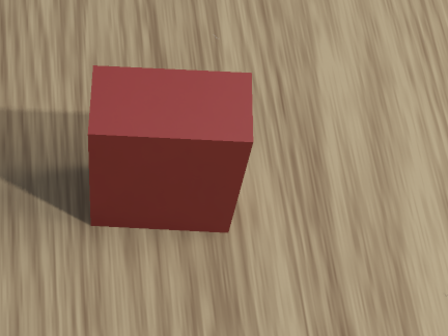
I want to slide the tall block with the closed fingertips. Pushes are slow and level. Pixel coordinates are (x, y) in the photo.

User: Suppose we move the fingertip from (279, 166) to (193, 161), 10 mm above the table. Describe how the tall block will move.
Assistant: It slides, and turns counterclockwise by about 25° (seen from above).

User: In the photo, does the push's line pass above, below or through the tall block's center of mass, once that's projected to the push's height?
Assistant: Above it

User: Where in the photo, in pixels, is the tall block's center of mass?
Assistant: (165, 154)
